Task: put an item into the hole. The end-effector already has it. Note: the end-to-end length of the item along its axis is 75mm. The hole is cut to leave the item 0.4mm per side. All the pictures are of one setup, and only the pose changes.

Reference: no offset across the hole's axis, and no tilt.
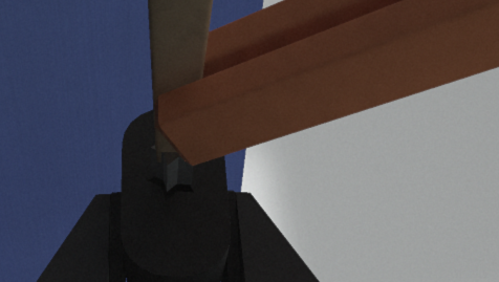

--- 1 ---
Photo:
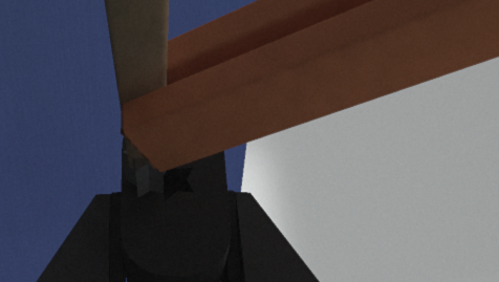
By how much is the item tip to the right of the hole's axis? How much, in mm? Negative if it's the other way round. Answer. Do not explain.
-5
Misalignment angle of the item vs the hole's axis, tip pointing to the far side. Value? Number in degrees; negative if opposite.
-2
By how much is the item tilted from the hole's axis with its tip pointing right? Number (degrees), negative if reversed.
1
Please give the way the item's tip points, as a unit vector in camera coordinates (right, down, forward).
[0.04, 0.49, 0.87]

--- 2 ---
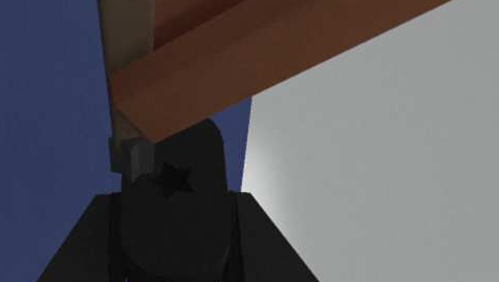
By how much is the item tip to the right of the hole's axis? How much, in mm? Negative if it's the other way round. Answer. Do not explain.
-7
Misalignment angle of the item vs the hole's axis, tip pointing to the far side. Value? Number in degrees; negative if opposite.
-8
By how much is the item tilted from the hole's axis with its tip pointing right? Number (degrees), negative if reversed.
0
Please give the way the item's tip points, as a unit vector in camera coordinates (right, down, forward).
[0.01, 0.58, 0.81]

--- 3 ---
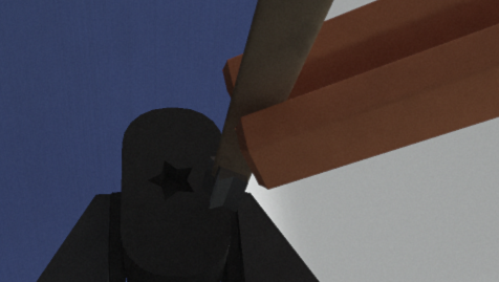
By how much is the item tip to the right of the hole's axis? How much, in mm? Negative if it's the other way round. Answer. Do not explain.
9
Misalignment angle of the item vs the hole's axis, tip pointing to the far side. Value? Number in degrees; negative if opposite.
-4
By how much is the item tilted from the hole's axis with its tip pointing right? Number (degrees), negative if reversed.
-6
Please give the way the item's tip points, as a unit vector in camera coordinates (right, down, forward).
[-0.10, 0.51, 0.86]

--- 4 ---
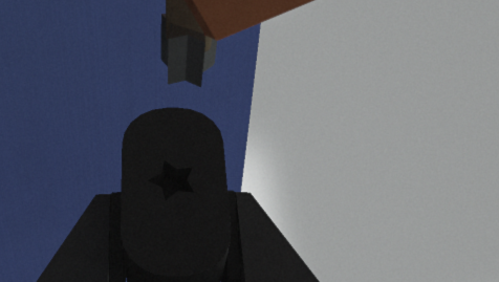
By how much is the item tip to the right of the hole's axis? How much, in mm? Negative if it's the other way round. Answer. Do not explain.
1
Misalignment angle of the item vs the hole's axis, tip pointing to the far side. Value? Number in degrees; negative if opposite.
0
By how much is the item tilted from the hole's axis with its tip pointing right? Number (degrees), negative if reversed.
0
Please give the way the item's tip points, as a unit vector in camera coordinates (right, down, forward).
[0.02, 0.46, 0.89]
